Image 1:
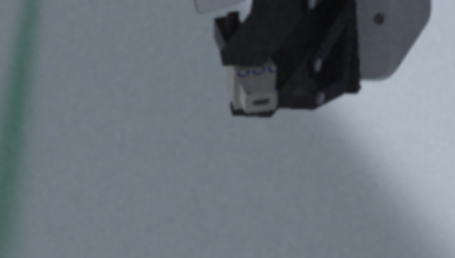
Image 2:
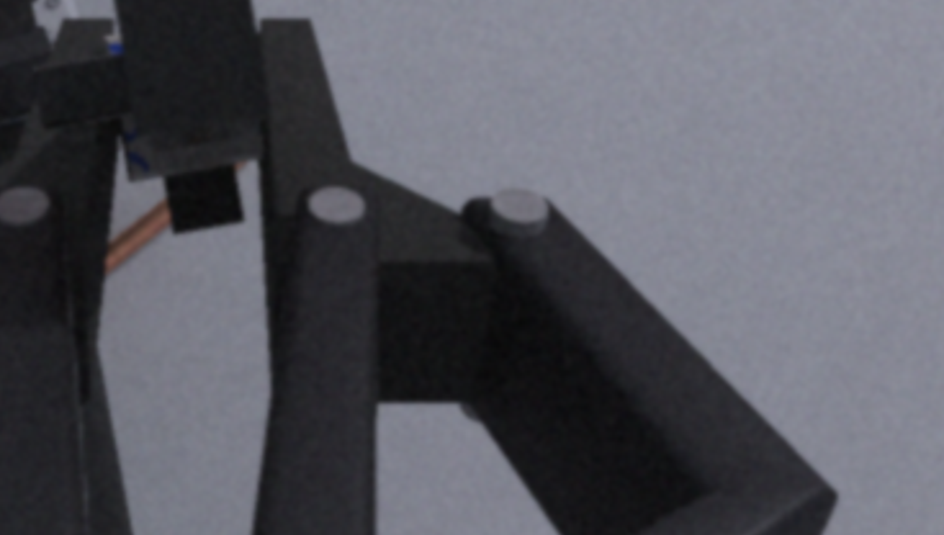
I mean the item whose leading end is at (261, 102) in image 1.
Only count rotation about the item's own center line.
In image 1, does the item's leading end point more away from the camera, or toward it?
toward
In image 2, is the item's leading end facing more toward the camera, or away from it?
away
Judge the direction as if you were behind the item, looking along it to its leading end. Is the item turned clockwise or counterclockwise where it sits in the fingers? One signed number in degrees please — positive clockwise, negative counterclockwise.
-10
